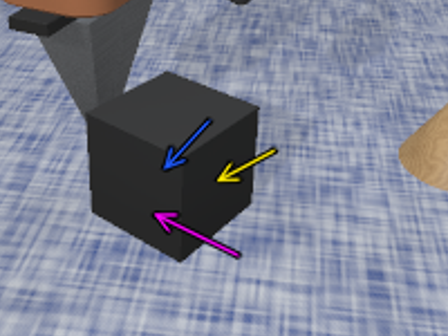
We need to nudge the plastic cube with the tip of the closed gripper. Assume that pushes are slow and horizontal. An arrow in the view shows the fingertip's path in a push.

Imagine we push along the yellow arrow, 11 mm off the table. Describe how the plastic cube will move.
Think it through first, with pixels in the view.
The push goes from [274, 150] to [219, 180].
In the view, it goes mostly left.
The center of mass is at [173, 160]. Projected to the push's height, it's at [173, 188].
The push's line passes below the center of mass.
Pushing left, below the center of mass, turns it clockwise.
Answer: It slides, and turns clockwise by about 20° (seen from above).
